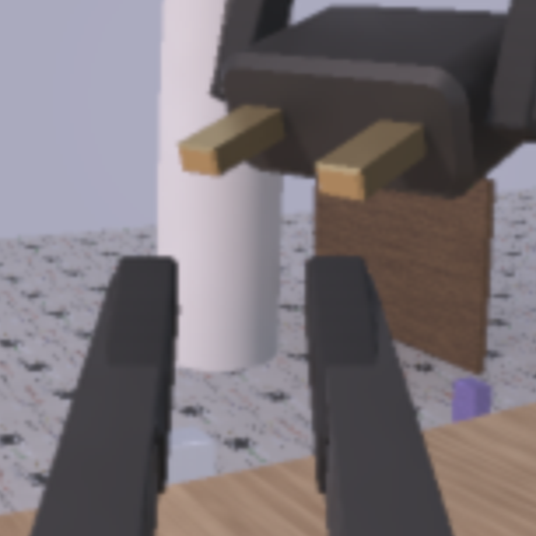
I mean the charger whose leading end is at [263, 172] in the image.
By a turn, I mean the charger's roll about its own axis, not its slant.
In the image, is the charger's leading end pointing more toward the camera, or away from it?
toward
